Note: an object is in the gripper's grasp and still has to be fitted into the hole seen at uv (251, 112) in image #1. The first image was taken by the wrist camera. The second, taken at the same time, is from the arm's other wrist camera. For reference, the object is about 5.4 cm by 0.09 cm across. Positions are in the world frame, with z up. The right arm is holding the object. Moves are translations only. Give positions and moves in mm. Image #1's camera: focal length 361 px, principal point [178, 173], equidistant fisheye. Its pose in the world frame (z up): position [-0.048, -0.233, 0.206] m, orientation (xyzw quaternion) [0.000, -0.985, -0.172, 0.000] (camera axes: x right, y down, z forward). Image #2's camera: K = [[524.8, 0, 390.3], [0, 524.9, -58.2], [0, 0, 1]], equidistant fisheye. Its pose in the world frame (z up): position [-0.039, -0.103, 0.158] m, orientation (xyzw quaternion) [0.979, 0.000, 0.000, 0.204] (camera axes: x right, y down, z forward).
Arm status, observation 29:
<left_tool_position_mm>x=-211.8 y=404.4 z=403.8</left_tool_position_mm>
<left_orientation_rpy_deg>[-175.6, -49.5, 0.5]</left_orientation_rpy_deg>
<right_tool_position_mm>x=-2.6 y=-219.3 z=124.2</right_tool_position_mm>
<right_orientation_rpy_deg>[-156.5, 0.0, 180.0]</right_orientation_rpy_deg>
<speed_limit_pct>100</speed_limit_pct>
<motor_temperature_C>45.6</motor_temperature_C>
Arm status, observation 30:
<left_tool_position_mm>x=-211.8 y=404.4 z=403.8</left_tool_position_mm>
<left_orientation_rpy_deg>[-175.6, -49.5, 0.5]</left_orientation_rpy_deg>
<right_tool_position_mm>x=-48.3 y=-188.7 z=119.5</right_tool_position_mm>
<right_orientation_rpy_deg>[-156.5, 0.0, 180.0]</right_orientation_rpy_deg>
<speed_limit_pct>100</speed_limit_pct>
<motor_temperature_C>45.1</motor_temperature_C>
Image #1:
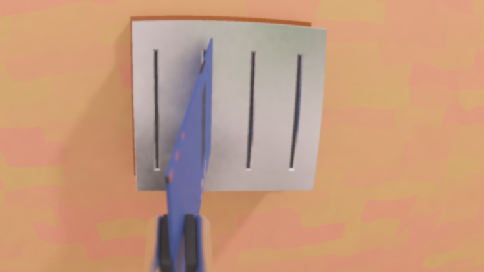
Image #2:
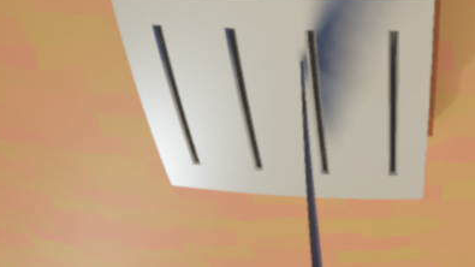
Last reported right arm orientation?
[-156.5, 0.0, 180.0]
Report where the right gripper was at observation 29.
x=-2.6 y=-219.3 z=124.2
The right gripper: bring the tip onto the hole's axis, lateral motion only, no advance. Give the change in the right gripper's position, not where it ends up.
x=-19.6 y=7.2 z=0.0
